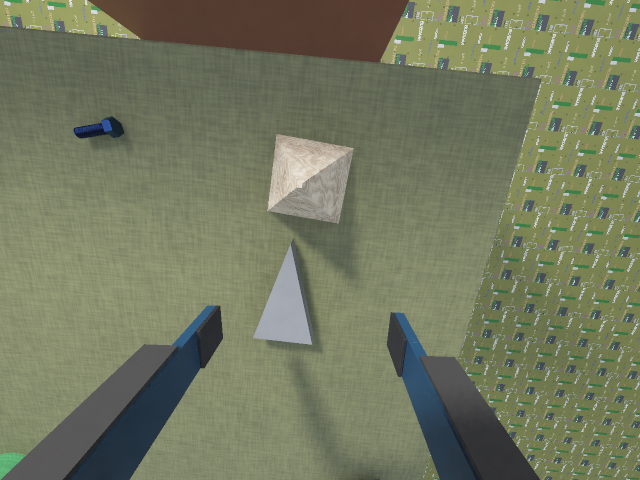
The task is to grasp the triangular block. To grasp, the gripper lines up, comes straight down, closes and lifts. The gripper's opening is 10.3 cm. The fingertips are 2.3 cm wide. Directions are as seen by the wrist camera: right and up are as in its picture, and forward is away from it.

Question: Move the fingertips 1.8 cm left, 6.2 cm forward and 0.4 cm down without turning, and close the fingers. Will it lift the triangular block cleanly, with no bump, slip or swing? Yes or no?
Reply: Yes
